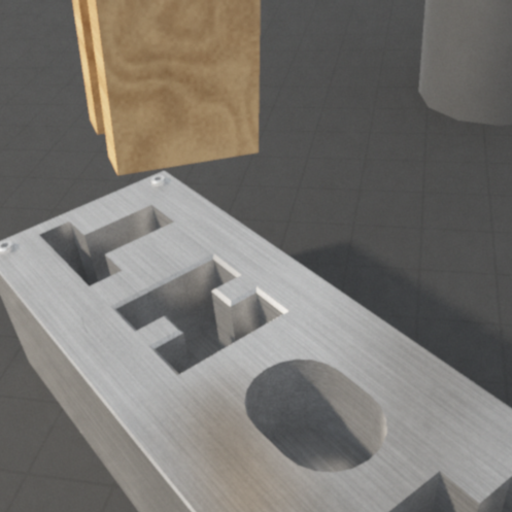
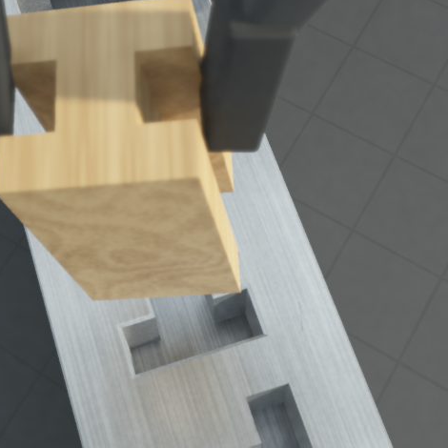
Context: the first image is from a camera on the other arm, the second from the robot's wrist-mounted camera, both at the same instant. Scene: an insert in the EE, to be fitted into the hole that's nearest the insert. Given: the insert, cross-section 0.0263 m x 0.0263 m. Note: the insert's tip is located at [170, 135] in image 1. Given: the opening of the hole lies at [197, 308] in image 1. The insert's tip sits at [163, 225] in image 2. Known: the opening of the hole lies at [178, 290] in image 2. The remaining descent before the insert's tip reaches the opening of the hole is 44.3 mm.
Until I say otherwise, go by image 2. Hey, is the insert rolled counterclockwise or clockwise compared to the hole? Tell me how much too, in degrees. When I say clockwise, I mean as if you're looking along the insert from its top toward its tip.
16° clockwise

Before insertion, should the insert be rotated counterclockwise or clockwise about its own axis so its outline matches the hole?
counterclockwise

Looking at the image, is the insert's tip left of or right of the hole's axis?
left

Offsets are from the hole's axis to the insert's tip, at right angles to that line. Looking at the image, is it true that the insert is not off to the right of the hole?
Yes

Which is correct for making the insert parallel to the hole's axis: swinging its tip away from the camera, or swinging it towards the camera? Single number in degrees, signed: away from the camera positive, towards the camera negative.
0

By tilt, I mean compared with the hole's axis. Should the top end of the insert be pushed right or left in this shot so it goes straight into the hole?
Right.

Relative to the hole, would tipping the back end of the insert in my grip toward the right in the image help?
Yes

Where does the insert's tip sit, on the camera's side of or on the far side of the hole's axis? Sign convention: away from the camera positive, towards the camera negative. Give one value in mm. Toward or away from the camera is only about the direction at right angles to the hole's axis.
-0.2

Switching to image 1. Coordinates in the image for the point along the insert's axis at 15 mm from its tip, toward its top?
[164, 56]

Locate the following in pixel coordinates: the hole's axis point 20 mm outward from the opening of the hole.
[185, 239]

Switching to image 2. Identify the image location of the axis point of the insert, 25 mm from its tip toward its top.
[138, 177]

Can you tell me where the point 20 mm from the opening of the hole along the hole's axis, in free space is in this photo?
[174, 263]

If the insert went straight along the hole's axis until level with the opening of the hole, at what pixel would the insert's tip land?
[174, 291]

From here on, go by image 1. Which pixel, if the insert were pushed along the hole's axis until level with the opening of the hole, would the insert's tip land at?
[200, 306]
